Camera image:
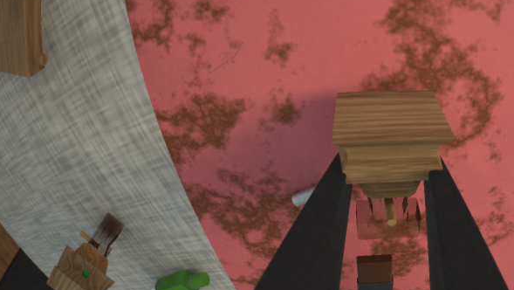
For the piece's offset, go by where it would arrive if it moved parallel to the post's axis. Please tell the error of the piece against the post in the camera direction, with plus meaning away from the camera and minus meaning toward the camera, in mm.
+4.6 mm

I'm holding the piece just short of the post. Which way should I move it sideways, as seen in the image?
Left.

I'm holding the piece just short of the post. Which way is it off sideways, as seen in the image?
Right.

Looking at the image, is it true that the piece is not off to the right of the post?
No

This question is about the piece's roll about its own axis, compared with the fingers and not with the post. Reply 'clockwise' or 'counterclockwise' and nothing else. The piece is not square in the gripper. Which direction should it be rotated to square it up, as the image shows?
clockwise

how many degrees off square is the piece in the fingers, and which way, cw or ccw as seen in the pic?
6.4° ccw
